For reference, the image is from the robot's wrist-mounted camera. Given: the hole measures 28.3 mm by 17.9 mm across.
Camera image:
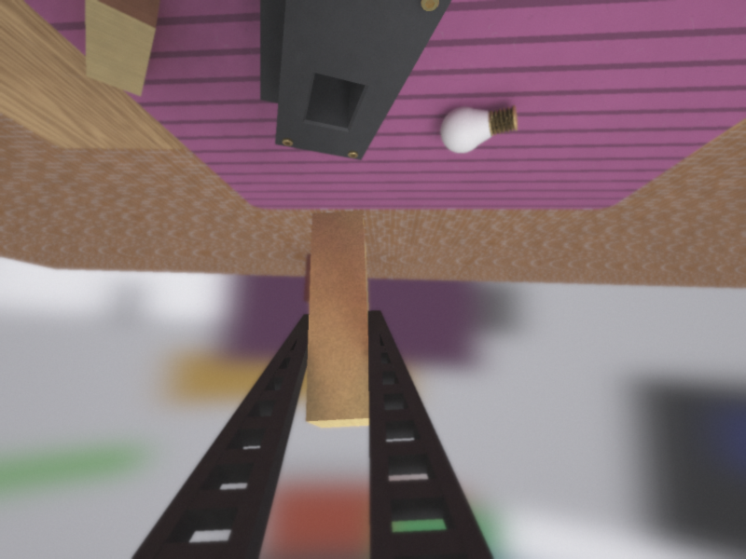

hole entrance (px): (333, 105)
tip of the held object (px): (341, 233)
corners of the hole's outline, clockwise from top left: (315, 74), (365, 87), (347, 130), (305, 121)
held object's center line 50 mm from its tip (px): (343, 368)
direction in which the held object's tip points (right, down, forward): [-0.05, -0.90, 0.43]
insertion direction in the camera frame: [0.04, -0.98, 0.17]
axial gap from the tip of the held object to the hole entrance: 50 mm
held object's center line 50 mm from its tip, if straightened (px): (334, 370)
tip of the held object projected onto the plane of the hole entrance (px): (347, 114)

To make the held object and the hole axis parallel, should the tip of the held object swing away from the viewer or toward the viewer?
toward

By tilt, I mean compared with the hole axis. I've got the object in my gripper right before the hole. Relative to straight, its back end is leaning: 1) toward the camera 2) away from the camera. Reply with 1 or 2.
1

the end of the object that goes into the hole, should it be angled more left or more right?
right

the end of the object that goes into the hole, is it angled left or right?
left

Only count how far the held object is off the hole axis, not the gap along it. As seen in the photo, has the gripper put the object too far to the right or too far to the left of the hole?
It has put it too far to the right.

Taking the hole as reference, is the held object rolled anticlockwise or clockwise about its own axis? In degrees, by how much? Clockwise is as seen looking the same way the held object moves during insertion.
anticlockwise, 19°

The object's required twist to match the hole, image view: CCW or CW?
CW

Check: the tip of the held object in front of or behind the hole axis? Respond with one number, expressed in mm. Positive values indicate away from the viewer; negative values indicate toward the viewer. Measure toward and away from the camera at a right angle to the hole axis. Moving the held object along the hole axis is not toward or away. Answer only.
+4

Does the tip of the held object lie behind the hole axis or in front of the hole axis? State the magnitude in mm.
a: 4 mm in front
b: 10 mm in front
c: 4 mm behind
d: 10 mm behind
c

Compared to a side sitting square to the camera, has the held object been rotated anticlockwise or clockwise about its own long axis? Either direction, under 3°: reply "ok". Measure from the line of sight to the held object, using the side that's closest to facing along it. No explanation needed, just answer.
anticlockwise
